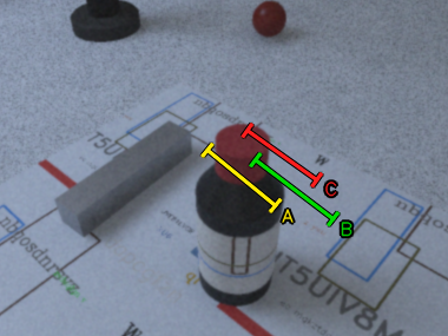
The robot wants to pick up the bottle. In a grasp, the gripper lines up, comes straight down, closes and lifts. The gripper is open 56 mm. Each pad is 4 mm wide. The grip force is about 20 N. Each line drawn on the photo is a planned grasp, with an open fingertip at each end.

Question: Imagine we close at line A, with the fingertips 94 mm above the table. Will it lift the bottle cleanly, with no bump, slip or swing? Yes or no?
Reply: Yes
